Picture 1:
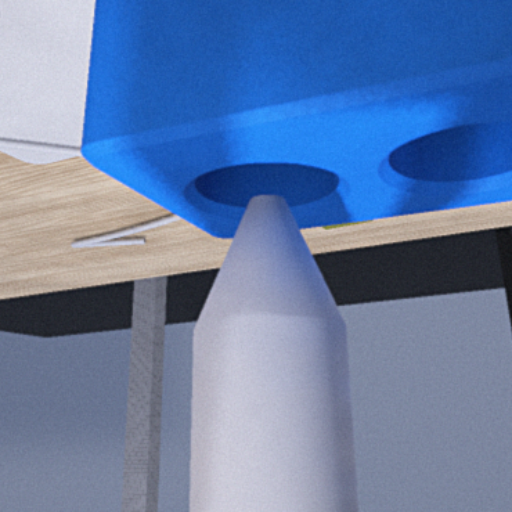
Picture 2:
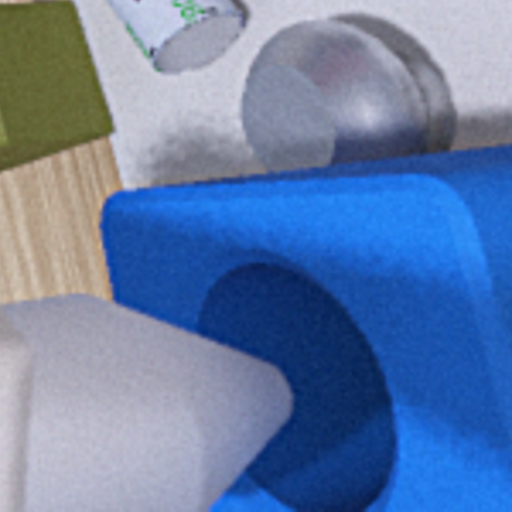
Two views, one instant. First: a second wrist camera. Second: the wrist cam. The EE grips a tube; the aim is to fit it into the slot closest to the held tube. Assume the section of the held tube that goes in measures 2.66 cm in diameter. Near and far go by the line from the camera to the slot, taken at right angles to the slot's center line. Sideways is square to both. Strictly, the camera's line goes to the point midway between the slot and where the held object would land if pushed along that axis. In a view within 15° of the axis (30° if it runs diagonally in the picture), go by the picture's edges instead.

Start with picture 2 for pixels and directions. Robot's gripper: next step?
It's lined up and straight, so slide it straight in.
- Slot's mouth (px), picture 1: (267, 195)
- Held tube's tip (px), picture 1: (267, 200)
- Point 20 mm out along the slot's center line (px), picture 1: (269, 300)
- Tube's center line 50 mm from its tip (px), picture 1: (273, 496)
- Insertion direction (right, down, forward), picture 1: [-0.03, -0.93, 0.37]
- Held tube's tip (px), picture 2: (268, 392)
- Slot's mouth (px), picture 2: (275, 390)
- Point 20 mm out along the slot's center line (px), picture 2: (141, 415)
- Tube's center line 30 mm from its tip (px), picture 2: (61, 430)
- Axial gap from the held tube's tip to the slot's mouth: 1.2 mm
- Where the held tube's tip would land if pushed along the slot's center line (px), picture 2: (275, 390)
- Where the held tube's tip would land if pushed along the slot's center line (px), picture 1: (267, 194)
